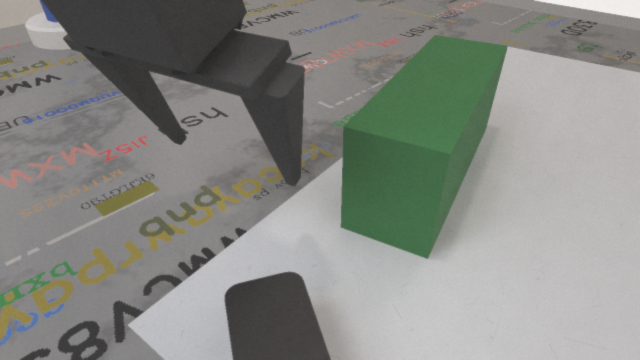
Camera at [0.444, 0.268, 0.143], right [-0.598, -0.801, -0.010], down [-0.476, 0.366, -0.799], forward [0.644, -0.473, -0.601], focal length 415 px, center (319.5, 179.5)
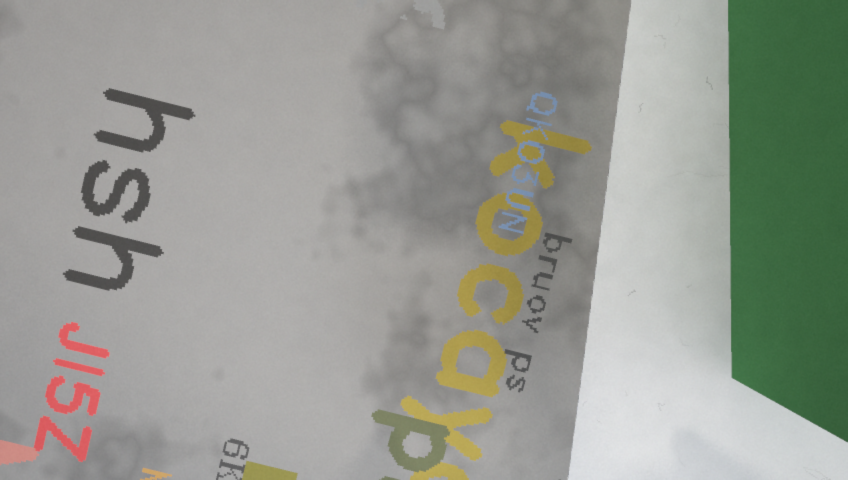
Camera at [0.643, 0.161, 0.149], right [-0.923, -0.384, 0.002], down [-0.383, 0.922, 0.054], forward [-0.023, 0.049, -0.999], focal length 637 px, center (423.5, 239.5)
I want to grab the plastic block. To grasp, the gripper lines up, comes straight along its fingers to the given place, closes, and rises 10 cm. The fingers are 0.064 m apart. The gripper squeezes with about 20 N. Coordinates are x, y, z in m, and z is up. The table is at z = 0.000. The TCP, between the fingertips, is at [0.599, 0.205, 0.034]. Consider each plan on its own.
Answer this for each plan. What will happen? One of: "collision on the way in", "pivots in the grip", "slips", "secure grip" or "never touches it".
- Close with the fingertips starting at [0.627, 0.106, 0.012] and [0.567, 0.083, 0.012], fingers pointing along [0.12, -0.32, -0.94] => collision on the way in
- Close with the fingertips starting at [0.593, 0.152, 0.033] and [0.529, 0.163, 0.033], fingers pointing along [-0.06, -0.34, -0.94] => slips
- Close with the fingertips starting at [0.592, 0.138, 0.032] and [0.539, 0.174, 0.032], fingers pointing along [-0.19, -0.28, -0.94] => slips
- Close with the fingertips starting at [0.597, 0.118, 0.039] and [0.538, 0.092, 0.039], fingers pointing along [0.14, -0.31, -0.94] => secure grip
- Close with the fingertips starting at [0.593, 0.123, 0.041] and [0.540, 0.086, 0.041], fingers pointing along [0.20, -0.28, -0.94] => secure grip
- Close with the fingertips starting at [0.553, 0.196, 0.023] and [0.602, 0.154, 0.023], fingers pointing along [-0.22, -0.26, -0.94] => never touches it
